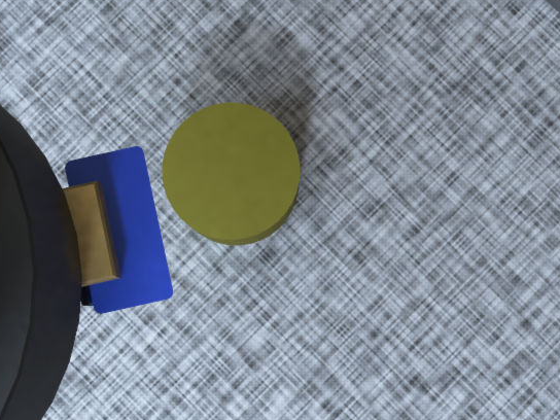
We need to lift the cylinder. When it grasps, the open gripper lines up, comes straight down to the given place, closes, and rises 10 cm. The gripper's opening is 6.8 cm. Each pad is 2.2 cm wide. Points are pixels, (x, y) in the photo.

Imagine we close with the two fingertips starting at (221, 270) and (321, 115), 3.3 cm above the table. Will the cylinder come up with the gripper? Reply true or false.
true
